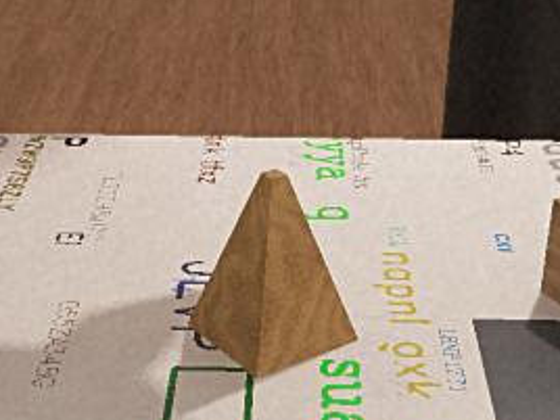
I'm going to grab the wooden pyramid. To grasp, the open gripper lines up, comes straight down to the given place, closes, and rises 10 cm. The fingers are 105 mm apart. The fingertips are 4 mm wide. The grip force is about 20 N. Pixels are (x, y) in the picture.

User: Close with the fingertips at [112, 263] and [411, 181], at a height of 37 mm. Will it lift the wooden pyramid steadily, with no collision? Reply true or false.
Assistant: true
